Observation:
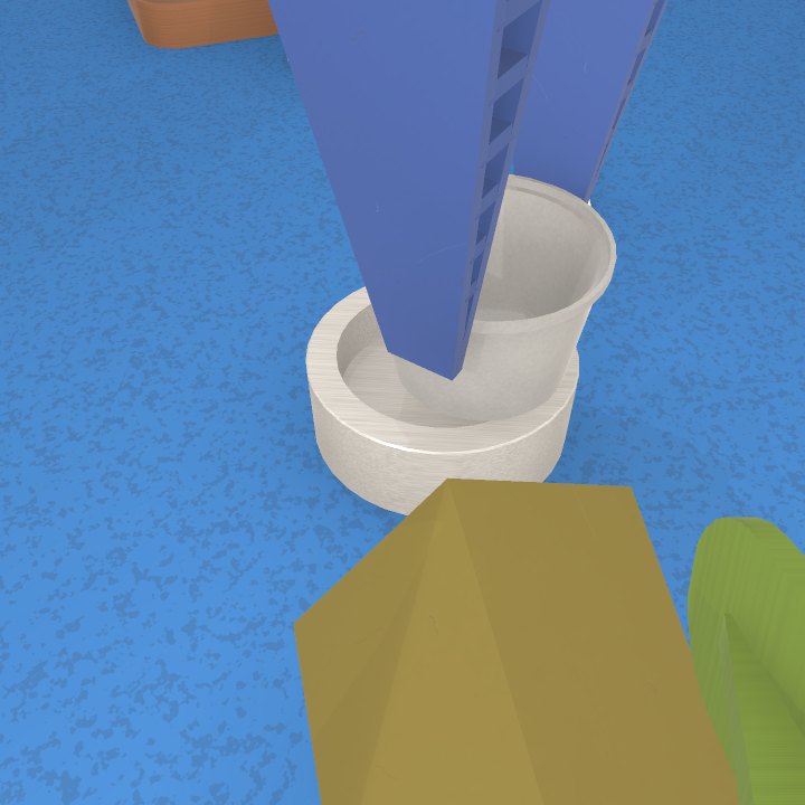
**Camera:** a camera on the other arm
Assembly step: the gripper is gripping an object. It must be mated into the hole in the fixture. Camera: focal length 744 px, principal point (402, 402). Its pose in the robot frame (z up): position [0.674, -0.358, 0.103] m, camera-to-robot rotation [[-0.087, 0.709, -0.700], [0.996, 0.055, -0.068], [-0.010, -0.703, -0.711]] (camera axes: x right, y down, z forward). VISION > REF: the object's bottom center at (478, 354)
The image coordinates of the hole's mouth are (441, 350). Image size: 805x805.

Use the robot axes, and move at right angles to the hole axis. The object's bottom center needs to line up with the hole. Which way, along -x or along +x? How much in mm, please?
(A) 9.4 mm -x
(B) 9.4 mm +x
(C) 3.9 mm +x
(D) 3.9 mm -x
D

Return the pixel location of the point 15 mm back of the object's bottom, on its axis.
(483, 303)

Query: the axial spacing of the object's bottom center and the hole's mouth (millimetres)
2.6 mm

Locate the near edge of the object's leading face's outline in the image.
(476, 420)

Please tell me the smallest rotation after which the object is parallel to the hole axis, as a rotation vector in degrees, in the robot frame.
[0, -3, 0]

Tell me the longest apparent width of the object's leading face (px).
173 px

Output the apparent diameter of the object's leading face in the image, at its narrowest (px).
121 px

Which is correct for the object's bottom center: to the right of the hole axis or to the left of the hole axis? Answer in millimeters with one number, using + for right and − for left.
8.3

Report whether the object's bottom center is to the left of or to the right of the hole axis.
Right

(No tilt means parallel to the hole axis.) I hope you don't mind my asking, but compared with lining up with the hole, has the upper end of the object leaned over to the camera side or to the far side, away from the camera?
Camera side

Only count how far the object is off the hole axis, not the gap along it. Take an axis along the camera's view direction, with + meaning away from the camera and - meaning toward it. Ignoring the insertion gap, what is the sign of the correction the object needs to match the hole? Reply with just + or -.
+

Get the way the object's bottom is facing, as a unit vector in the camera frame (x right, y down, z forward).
[0.01, 0.66, 0.75]

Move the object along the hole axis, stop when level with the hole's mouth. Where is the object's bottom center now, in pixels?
(478, 363)

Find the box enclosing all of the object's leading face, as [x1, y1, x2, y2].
[393, 298, 565, 420]

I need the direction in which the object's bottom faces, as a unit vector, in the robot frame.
[-0.05, 0.00, -1.00]
